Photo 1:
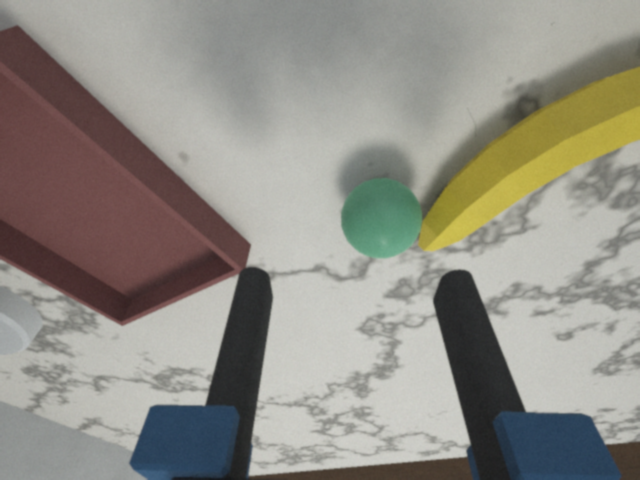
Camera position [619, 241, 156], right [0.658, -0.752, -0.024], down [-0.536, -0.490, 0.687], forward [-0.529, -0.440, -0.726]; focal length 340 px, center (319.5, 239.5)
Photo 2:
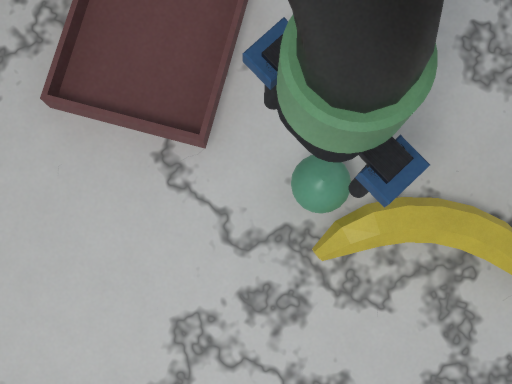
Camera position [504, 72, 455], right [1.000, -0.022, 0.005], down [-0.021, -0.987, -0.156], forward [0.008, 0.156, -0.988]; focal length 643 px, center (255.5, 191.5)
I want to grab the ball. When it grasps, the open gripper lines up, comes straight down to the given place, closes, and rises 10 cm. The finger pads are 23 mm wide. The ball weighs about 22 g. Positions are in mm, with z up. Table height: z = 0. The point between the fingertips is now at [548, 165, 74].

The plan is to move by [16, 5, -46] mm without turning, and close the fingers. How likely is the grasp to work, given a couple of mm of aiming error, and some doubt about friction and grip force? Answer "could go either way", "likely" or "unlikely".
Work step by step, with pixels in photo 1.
Open fingertips: [295, 185] and [435, 186]
Their height above the table: 27 mm
Way in: clear.
The fingers overlap it by 8 mm from their tips.
They only catch its edge, so the first finger pushes it aside.
Answer: unlikely

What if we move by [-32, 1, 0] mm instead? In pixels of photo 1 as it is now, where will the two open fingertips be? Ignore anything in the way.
[226, 319] and [371, 322]

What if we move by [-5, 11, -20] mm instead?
[249, 245] and [399, 246]
